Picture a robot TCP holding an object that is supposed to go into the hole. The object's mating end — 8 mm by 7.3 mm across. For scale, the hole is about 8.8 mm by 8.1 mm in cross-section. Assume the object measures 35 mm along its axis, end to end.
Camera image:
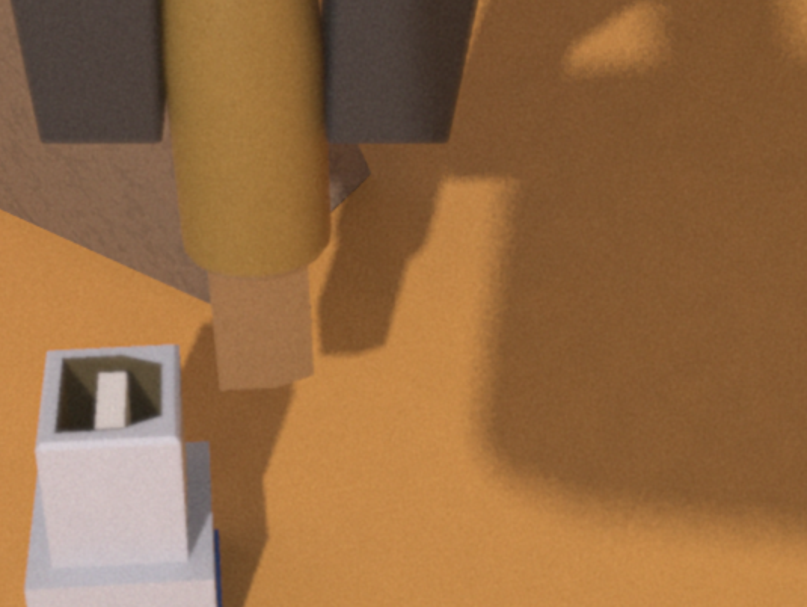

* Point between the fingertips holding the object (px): [244, 102]
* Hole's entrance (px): [110, 391]
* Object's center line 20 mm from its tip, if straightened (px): [262, 140]

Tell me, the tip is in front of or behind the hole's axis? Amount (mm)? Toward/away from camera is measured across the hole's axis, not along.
2.6 mm behind
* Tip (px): [266, 356]
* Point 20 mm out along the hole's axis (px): [88, 173]

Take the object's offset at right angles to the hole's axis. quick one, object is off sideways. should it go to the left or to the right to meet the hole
to the left
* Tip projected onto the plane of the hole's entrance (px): [266, 359]
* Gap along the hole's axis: 0.3 mm
